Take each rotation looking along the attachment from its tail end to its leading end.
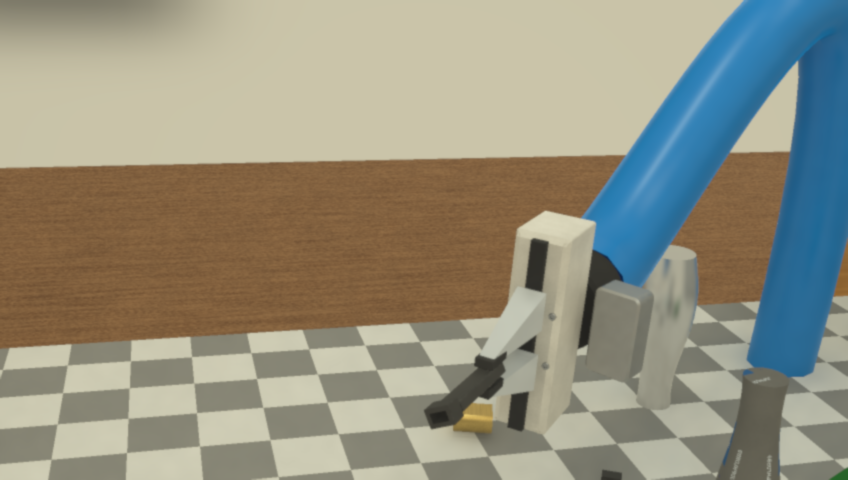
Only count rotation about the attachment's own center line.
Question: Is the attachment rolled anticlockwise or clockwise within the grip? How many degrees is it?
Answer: clockwise, 28 degrees
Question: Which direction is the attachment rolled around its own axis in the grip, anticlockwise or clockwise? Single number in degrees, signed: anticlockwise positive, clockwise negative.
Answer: -28
